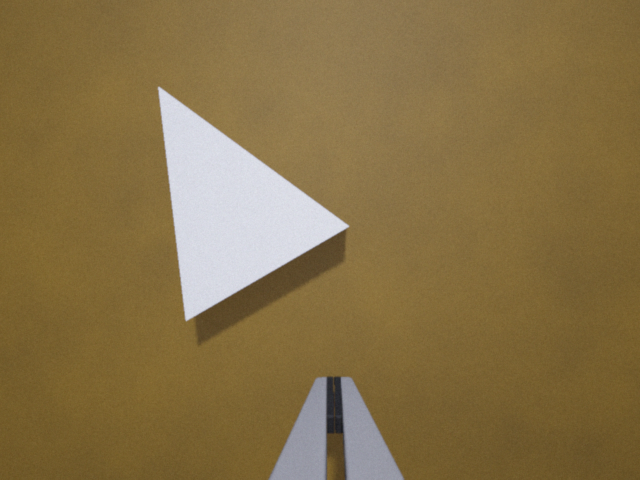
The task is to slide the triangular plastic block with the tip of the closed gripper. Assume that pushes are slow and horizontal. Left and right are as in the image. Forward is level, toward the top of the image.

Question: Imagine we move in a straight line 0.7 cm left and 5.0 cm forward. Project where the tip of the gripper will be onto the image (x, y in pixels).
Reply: (309, 220)

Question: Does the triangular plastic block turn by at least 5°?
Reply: Yes
